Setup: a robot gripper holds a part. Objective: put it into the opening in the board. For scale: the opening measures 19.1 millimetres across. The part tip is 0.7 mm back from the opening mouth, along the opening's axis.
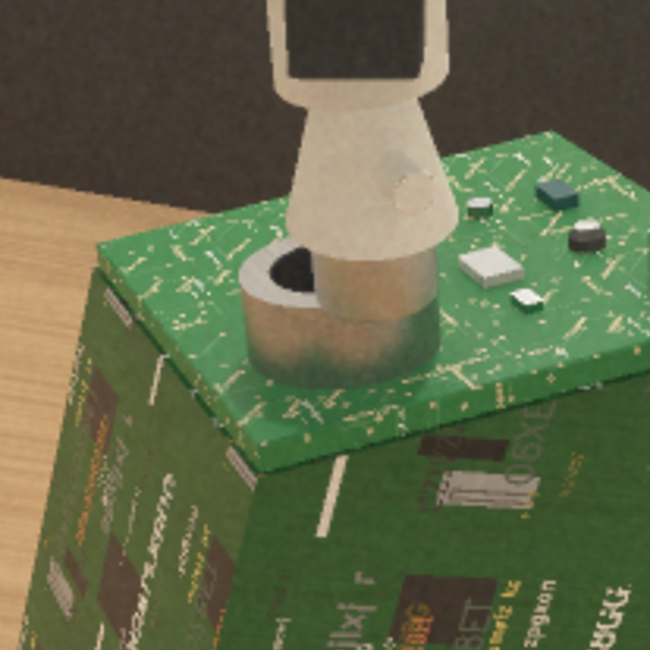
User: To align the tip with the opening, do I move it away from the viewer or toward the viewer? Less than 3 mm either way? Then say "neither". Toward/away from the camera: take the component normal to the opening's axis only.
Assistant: away
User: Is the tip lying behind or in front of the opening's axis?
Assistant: in front
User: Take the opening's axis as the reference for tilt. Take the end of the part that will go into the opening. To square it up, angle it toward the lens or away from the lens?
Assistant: Toward the lens
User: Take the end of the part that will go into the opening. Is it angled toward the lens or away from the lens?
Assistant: Away from the lens
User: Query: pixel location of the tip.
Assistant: (377, 294)
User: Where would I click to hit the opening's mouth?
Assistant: (336, 265)
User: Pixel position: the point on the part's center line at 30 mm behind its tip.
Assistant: (362, 94)
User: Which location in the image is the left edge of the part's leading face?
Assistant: (318, 299)
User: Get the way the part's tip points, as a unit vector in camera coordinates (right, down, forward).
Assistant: [0.15, 0.82, 0.55]
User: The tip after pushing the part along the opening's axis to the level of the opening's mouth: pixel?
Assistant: (377, 299)
